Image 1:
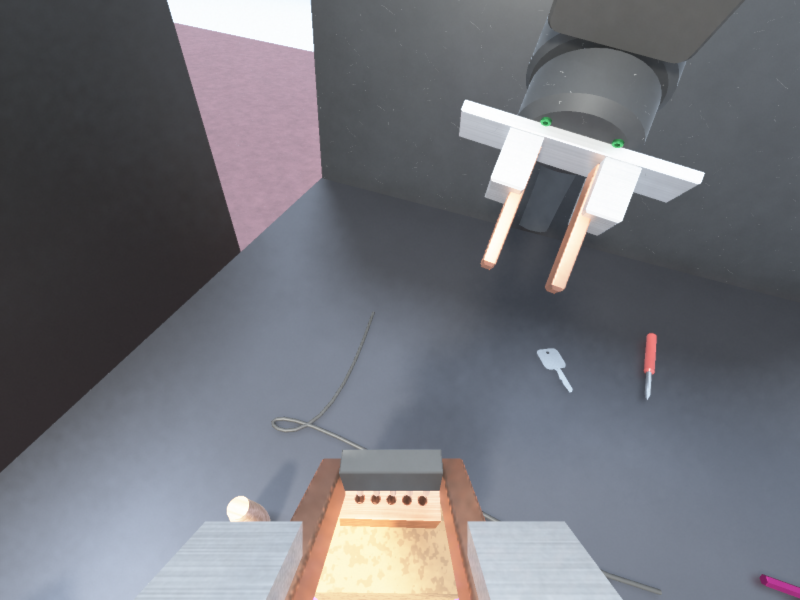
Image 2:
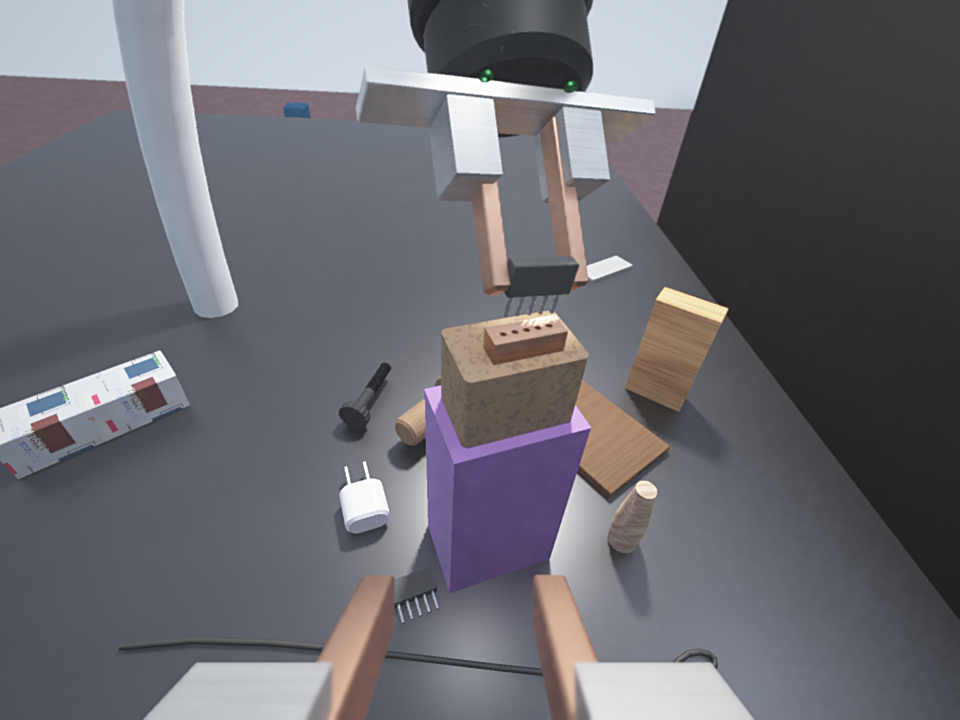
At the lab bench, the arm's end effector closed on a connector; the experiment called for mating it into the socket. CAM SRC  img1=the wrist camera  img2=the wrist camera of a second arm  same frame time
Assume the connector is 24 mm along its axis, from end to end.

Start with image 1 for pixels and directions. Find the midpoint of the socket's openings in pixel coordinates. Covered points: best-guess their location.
(391, 499)
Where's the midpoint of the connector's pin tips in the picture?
(393, 492)
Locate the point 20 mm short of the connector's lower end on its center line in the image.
(391, 466)
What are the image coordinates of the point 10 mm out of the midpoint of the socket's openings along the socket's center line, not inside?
(394, 490)
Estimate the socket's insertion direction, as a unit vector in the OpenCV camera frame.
[-0.11, 0.68, 0.72]
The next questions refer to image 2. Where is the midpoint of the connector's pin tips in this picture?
(528, 314)
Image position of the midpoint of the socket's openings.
(526, 329)
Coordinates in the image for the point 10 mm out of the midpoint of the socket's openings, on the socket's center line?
(529, 308)
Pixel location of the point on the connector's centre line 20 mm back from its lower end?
(542, 270)
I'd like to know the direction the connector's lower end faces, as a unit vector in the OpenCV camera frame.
[-0.18, 0.74, 0.65]
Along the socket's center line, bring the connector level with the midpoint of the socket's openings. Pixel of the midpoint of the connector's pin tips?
(526, 329)
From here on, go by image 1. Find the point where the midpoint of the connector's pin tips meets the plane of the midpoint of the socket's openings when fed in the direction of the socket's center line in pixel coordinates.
(391, 499)
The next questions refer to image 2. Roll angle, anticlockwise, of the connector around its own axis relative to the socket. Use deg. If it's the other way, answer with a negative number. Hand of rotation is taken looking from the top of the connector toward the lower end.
0
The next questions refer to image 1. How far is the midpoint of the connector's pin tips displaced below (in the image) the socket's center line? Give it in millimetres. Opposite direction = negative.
0
